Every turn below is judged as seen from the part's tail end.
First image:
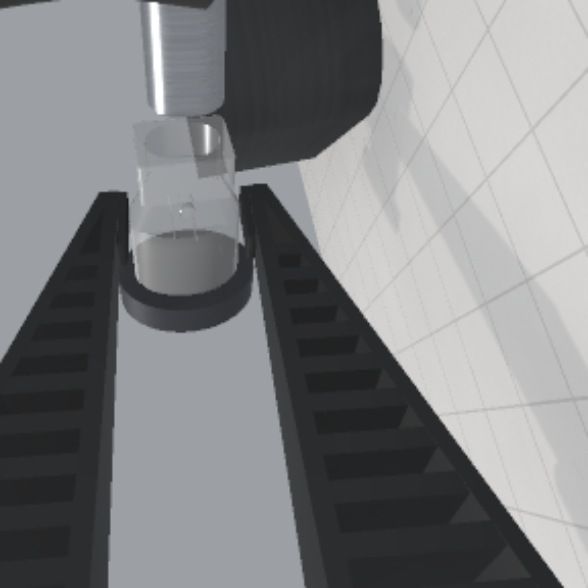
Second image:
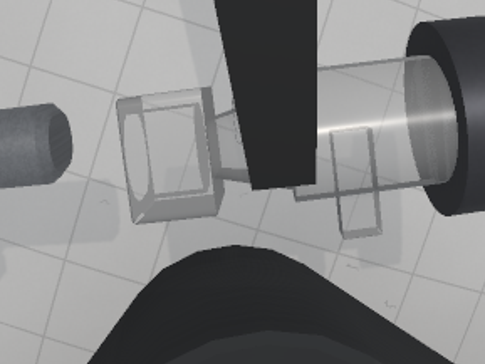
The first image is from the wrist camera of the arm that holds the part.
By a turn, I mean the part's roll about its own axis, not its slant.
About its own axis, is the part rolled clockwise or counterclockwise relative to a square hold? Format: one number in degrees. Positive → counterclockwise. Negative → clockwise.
-5

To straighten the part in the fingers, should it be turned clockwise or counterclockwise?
counterclockwise
